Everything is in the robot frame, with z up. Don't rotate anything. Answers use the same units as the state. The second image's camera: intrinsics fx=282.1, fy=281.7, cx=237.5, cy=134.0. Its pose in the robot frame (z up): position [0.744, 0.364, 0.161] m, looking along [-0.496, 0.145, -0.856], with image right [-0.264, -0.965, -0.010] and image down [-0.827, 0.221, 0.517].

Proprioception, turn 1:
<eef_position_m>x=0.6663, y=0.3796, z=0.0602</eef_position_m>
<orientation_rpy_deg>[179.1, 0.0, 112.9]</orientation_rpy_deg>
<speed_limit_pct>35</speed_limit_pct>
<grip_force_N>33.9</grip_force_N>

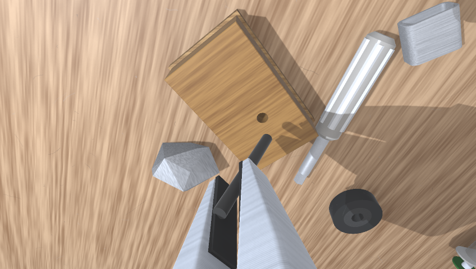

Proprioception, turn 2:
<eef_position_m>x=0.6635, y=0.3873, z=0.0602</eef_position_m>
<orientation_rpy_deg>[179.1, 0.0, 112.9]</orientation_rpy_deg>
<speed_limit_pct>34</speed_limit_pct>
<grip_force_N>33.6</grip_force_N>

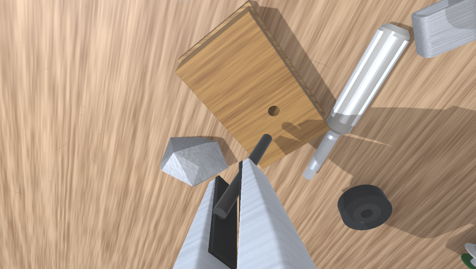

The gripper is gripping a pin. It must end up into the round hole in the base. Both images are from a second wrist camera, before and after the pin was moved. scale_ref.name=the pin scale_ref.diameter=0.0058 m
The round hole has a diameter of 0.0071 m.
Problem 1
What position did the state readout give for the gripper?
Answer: x=0.6635, y=0.3873, z=0.0602
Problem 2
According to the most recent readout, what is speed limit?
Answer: 34%
